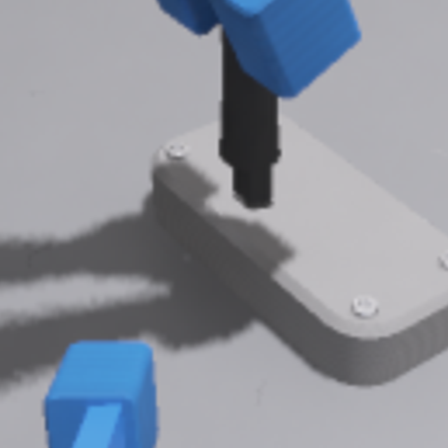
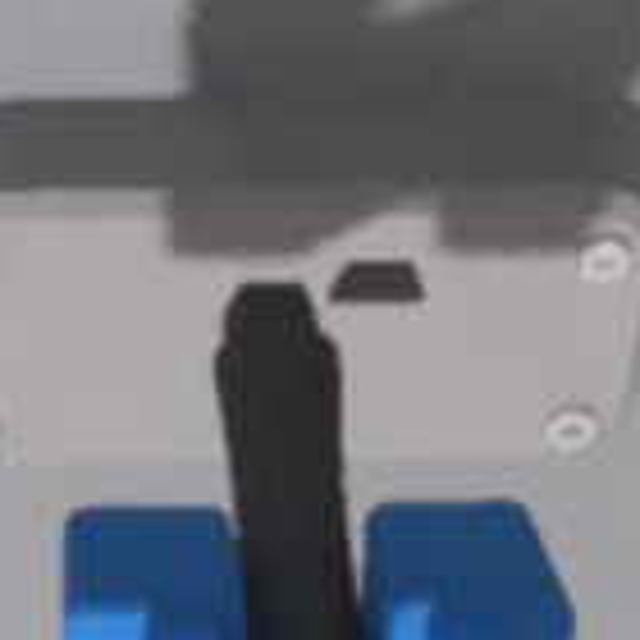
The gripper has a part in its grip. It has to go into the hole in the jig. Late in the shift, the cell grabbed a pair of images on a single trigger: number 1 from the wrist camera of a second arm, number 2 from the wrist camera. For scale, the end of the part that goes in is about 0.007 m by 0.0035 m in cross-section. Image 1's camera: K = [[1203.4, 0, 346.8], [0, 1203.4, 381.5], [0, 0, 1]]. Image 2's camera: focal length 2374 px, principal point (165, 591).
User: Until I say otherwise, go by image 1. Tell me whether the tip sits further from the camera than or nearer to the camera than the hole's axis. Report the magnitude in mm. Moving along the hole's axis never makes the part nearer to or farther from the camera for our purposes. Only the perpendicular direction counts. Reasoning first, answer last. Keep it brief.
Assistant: Image 1: tip at (250, 193), hole at (250, 198)
Image 2: tip at (270, 298), hole at (377, 282)
Let g be the gap along the axis, d the offset away from image 1's camera, and s the offset to the right in image 1
s ≈ 0.0 mm
In image 1 it looks 0.7 mm out along the axis: 0.8 g + 0.6 d = 0.7
In image 2 it looks -7.8 mm across the axis (right is positive): 0.68 d - 0.73 s = -7.8
Solving: g = 9.5 mm, d = -11.5 mm
Final answer: Nearer, 11.5 mm
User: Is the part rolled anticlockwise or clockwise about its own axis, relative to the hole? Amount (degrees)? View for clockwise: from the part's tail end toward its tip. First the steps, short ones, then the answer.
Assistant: Across its tip, its midline runs from (240, 197) to (259, 189)
Matched to the hole, that would run from (240, 197) to (259, 189)
So it's rolled about 0°
Final answer: 0 degrees
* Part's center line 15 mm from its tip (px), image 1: (249, 107)
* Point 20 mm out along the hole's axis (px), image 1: (249, 90)
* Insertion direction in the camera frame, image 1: [-0.05, 0.70, 0.71]
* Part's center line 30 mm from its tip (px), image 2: (299, 609)
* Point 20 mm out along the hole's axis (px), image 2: (403, 466)
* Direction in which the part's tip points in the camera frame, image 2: [-0.03, -0.74, 0.67]
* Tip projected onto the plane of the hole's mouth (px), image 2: (262, 214)
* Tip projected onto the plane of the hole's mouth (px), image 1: (250, 242)
